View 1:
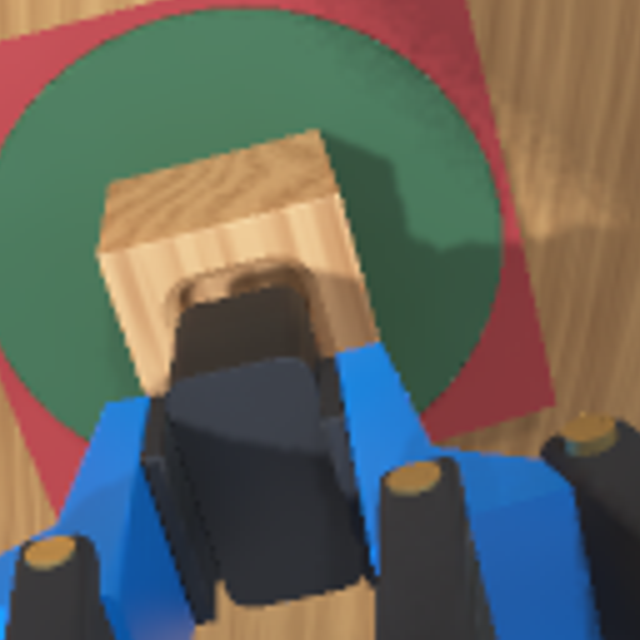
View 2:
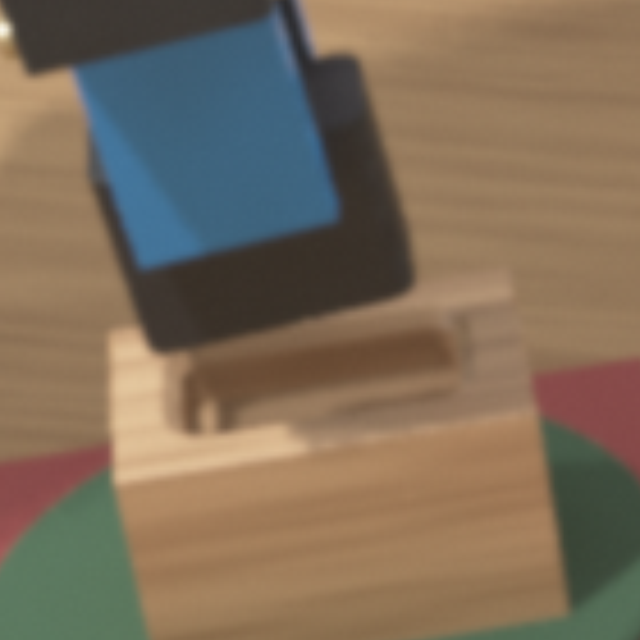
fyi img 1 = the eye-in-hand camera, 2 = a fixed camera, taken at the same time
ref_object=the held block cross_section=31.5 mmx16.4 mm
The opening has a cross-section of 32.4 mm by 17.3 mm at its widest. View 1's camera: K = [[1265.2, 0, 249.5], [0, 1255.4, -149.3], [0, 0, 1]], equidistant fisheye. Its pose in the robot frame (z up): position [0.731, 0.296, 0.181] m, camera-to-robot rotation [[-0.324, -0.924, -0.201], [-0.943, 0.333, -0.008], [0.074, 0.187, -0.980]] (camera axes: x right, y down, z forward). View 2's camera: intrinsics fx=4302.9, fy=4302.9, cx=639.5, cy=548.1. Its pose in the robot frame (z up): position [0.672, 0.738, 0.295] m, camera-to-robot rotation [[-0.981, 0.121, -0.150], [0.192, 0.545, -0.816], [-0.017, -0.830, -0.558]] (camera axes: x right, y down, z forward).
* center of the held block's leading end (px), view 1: (266, 403)
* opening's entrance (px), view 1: (264, 378)
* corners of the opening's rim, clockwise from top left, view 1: (169, 293), (297, 261), (353, 455), (234, 485)
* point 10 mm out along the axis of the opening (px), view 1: (269, 415)
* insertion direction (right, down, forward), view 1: [-0.05, -0.09, 0.99]
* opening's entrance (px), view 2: (317, 369)
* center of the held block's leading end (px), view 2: (279, 290)
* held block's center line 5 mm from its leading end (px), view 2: (268, 254)
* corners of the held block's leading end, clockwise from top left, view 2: (144, 285), (409, 220), (419, 295), (146, 362)
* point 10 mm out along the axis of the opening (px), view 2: (303, 295)
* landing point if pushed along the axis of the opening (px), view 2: (295, 372)
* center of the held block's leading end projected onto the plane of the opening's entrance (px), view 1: (261, 363)
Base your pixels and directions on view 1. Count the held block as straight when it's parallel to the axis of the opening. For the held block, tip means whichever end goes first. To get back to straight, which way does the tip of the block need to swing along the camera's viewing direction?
Toward the camera
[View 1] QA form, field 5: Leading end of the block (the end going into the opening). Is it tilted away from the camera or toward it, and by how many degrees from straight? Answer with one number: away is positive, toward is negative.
5°
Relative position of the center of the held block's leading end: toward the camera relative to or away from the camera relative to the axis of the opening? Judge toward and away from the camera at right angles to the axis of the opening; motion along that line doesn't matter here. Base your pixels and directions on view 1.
toward
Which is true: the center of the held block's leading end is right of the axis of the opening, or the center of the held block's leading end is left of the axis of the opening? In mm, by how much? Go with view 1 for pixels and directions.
left, 0.2 mm
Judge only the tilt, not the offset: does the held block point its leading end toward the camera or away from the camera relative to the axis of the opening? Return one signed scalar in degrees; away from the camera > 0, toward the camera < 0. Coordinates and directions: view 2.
1
